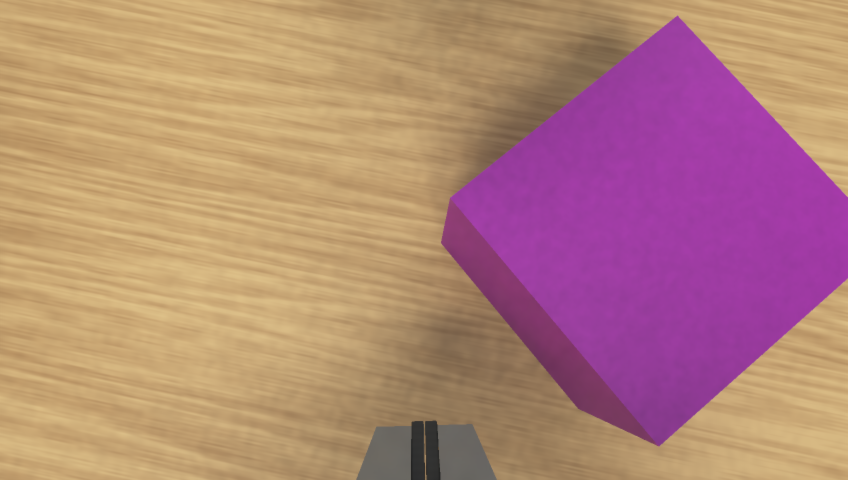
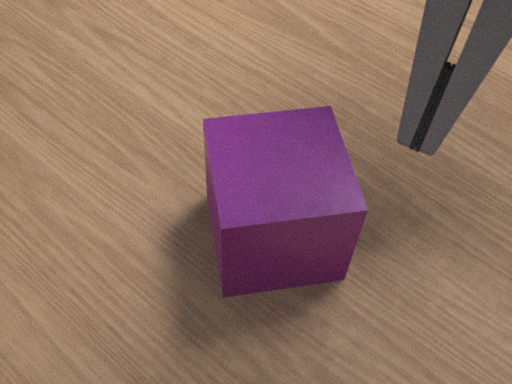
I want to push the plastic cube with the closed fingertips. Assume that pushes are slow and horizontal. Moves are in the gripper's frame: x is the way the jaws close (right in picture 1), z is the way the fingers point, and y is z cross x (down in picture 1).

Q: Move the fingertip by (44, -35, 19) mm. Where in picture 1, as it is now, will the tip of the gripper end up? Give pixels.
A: (661, 219)

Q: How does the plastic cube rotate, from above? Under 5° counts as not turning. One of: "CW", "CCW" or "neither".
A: neither

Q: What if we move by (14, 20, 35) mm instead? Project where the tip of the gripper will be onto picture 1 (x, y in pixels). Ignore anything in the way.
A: (483, 429)
